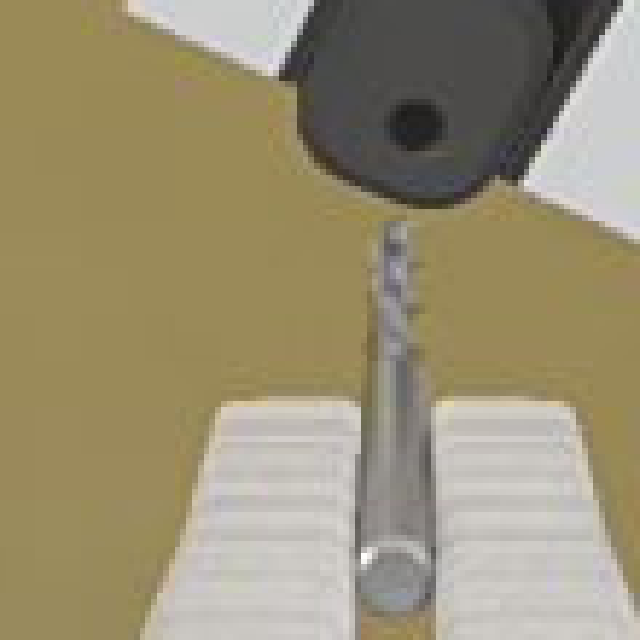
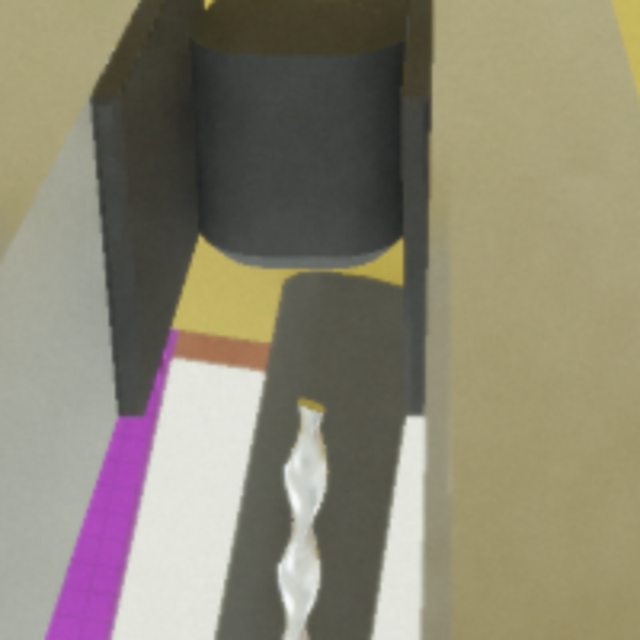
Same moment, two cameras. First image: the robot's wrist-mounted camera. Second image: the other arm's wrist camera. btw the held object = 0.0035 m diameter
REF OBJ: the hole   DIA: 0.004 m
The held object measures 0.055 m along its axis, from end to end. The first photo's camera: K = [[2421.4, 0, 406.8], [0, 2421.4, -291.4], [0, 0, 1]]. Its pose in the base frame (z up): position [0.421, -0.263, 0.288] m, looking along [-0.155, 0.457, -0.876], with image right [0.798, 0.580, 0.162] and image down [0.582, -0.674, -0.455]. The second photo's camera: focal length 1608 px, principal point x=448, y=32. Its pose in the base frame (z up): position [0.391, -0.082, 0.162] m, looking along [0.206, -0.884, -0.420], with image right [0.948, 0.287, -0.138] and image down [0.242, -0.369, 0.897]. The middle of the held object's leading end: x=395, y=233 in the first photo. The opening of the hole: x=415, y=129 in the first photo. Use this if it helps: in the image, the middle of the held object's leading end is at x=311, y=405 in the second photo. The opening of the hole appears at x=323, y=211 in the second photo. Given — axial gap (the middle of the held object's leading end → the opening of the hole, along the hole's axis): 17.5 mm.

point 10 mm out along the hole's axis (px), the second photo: x=325, y=324
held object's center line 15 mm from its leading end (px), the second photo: x=298, y=576
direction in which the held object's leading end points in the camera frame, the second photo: [0.08, -0.99, -0.11]
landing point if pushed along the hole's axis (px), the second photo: x=306, y=210
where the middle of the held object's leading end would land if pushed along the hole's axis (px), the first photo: x=397, y=123
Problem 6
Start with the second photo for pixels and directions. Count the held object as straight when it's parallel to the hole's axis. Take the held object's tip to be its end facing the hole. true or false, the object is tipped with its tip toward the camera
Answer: false
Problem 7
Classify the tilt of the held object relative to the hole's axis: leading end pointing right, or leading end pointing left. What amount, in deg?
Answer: 5° right
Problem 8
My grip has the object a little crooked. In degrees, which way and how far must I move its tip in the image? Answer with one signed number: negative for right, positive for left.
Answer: 5°
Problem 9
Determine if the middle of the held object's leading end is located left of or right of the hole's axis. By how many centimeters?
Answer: 0.13 cm left
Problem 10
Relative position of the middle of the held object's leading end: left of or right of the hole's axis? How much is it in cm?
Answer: 0.13 cm left
